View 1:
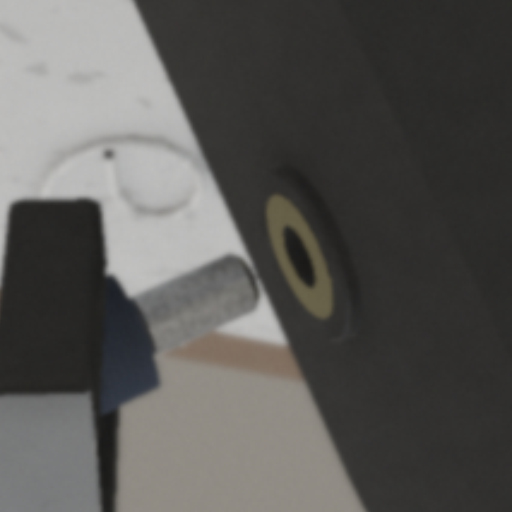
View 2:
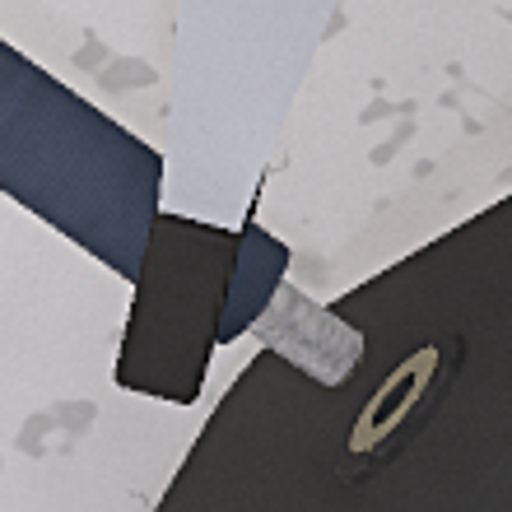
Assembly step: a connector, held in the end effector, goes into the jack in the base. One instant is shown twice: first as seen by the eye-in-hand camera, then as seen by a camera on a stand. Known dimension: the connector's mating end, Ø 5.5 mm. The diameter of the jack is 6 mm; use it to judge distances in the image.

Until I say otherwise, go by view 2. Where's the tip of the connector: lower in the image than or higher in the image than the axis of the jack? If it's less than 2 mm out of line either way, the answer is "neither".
neither
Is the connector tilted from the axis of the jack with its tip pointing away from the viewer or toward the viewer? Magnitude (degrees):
away, 2 degrees
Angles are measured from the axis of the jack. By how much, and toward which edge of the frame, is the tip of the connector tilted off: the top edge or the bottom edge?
3° toward the top edge
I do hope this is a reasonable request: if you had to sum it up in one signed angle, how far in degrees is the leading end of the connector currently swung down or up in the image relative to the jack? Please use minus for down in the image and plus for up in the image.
+3°
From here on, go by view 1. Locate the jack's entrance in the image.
(299, 256)
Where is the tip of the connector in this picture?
(250, 278)
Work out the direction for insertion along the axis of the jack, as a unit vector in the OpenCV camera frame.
[0.87, -0.33, 0.36]
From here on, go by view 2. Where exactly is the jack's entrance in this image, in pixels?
(393, 400)
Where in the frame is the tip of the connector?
(351, 366)
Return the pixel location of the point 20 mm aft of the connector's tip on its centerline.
(171, 236)
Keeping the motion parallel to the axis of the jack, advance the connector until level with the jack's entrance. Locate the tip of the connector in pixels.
(393, 400)
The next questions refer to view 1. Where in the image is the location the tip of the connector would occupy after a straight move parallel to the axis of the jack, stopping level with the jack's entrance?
(299, 256)
